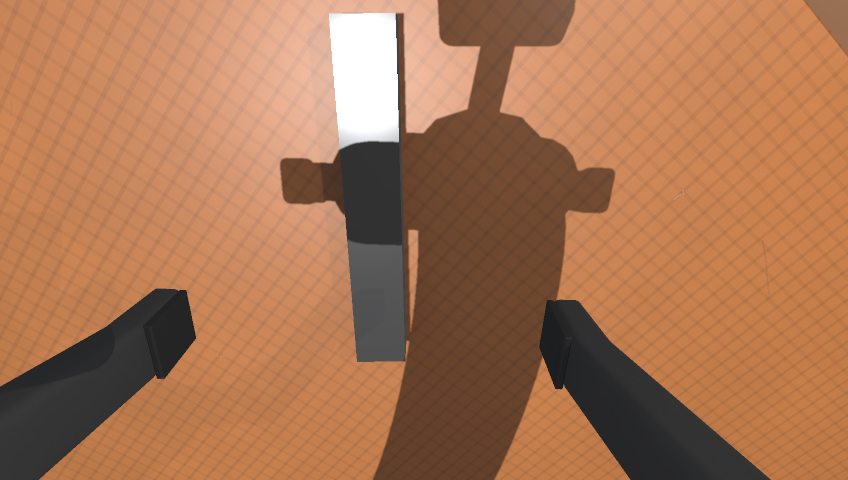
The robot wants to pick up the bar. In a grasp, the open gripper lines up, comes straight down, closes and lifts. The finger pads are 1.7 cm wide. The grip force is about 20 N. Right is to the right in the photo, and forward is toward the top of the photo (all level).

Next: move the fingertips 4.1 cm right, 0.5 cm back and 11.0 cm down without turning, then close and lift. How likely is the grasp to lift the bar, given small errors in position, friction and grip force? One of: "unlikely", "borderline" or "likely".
unlikely

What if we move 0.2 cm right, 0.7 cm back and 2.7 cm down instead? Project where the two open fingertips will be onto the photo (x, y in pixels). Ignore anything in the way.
(238, 290) and (527, 298)

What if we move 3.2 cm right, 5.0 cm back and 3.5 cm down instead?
(337, 370) and (586, 377)

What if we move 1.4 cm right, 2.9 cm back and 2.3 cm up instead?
(228, 451) and (603, 460)

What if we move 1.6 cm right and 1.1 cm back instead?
(253, 344) and (592, 353)
